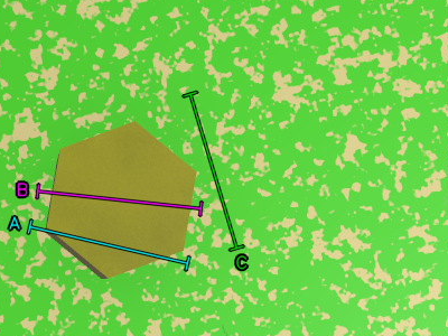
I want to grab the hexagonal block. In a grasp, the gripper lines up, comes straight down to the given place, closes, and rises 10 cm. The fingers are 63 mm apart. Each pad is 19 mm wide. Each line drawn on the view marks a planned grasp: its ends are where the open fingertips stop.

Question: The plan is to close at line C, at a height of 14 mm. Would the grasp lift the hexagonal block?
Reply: No.
